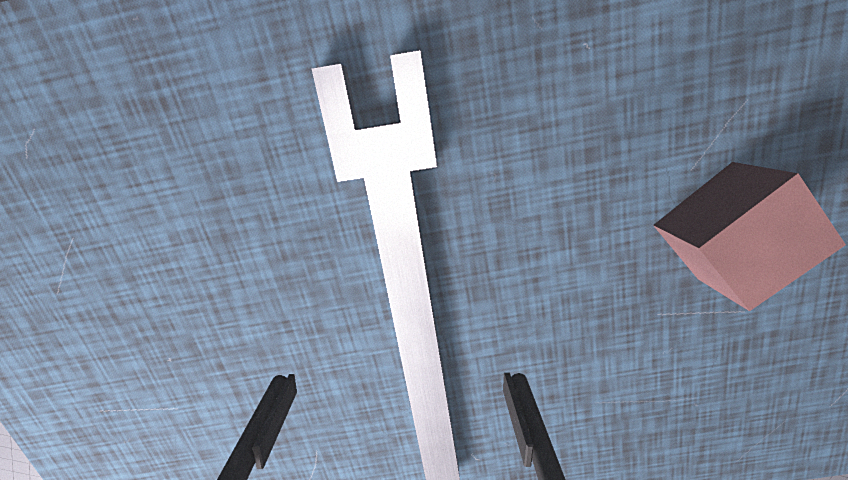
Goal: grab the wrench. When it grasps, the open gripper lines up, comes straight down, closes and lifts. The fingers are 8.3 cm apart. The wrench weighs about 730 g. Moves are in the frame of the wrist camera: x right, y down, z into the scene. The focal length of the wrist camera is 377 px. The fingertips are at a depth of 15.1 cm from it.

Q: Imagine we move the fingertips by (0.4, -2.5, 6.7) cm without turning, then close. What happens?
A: It's held firmly, and lifts cleanly.

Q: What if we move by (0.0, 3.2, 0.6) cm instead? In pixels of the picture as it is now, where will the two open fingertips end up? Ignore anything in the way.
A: (300, 455) and (500, 453)

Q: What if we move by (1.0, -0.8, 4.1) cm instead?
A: (342, 335) and (505, 334)
